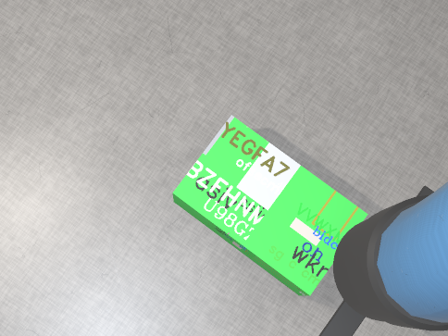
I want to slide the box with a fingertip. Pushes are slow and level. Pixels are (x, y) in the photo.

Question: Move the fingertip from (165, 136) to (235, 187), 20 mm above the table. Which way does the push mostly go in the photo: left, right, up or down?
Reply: right

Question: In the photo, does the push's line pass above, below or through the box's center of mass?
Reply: Through it

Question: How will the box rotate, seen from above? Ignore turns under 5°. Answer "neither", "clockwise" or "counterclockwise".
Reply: neither
